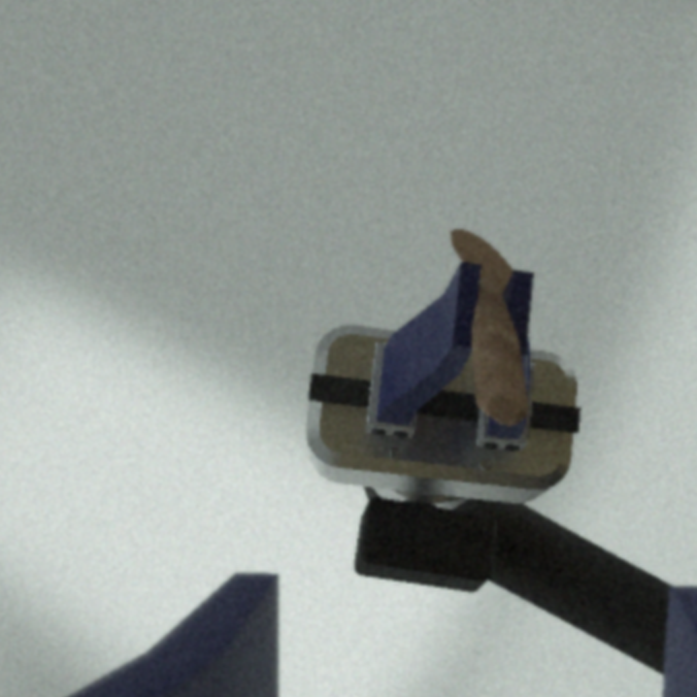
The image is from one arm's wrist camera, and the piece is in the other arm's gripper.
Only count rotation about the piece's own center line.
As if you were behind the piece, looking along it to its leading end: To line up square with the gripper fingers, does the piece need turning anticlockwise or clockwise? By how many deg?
clockwise, 30°

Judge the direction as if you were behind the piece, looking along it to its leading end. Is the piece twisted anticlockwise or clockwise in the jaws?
anticlockwise

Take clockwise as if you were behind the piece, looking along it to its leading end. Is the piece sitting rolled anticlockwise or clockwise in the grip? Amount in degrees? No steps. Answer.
anticlockwise, 30°
